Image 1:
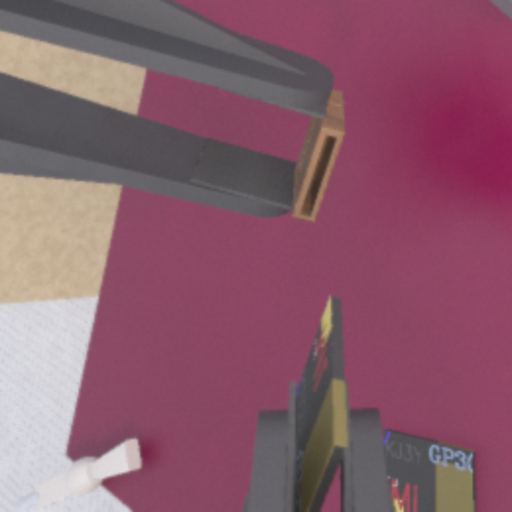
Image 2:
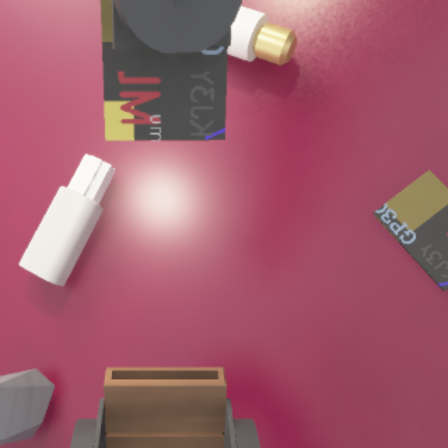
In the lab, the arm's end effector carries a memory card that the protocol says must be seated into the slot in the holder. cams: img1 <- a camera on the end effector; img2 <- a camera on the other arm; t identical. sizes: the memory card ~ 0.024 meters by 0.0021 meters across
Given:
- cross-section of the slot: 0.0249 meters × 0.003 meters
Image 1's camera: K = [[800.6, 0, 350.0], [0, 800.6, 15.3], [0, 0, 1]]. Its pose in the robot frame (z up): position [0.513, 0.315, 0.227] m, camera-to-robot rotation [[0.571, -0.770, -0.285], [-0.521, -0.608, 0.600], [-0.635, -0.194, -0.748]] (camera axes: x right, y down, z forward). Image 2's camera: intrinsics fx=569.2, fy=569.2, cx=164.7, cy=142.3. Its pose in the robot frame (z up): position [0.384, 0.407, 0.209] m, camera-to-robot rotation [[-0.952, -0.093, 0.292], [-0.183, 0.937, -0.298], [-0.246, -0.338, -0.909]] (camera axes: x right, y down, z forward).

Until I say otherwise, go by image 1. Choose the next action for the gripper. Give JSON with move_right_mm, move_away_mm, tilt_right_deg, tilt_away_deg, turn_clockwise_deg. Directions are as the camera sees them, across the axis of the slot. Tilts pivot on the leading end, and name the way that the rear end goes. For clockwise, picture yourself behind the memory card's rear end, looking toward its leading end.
{"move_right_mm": 0.0, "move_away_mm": 0.0, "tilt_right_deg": 0, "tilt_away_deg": 0, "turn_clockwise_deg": 0}

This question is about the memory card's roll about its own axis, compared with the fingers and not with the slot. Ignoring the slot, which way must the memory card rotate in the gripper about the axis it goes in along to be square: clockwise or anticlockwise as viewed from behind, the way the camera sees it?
anticlockwise

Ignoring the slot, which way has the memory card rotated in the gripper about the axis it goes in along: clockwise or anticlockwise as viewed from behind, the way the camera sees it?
clockwise
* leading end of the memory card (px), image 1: (318, 344)
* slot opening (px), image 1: (318, 176)
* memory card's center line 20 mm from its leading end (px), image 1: (318, 433)
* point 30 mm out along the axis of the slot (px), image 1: (318, 251)
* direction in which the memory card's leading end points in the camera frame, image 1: [-0.04, -0.37, 0.93]
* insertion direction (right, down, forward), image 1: [-0.04, -0.37, 0.93]
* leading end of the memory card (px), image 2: (165, 139)
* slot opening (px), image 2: (165, 375)
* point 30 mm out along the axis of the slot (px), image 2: (165, 260)
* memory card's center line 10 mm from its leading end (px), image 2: (165, 90)
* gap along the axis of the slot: 58 mm
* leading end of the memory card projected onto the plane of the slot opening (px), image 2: (165, 375)
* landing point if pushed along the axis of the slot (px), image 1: (318, 176)
